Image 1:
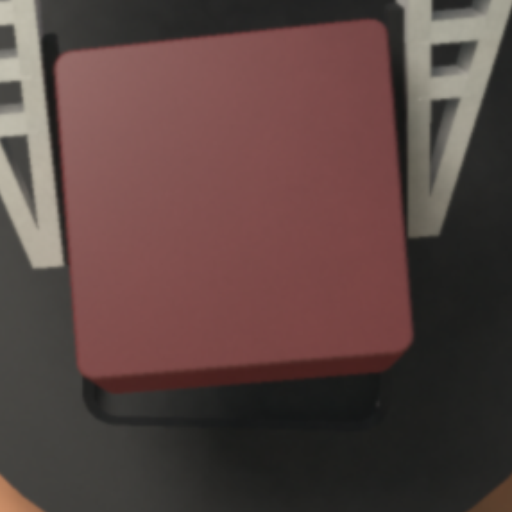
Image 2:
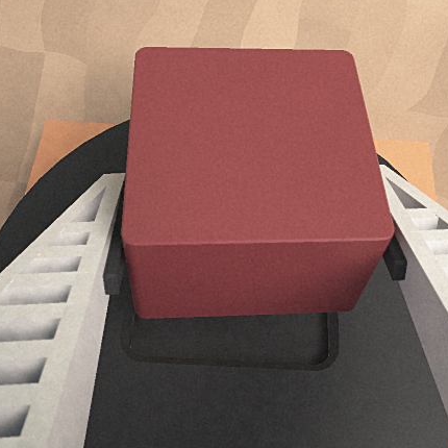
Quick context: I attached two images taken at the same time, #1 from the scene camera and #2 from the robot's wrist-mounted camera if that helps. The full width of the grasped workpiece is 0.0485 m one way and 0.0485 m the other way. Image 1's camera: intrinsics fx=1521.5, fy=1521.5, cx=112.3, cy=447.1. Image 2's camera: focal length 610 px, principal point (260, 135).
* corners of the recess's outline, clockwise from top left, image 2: (153, 174), (327, 183), (332, 363), (125, 353)
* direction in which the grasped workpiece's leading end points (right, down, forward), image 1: [0.10, 0.03, 0.99]
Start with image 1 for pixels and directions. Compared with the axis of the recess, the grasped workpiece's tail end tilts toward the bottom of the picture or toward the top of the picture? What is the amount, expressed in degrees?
4° down
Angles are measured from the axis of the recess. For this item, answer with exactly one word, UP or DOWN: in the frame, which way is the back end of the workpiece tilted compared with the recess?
DOWN
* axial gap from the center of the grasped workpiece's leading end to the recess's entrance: 27.4 mm
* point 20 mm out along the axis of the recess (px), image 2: (236, 229)
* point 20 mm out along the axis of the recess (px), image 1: (241, 250)
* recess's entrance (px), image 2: (235, 260)
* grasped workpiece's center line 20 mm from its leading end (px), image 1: (233, 216)
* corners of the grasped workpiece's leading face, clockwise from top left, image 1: (80, 108), (370, 78), (395, 370), (102, 395)
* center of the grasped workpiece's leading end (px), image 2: (242, 218)
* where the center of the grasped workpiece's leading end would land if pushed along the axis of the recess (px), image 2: (239, 262)
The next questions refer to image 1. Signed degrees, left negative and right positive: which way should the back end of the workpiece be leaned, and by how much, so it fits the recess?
+2°
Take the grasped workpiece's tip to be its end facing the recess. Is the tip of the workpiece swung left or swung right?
It's swung right.
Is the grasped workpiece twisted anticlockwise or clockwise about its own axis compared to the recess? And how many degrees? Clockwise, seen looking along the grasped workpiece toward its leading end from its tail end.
6° anticlockwise
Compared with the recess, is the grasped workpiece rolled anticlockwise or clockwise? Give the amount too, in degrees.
6° anticlockwise
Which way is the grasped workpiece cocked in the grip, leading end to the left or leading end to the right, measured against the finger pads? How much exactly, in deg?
3° right
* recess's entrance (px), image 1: (239, 276)
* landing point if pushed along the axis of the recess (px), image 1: (232, 274)
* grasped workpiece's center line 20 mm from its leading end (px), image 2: (248, 170)
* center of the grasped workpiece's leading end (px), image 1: (235, 237)
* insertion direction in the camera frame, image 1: [0.06, 0.11, 0.99]
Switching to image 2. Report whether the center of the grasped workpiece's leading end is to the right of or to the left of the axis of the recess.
right
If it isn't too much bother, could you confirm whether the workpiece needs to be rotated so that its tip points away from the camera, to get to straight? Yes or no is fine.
Yes
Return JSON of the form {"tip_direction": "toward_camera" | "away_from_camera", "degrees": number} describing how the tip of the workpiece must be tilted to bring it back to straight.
{"tip_direction": "away_from_camera", "degrees": 4}
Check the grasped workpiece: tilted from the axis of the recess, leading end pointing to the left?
yes
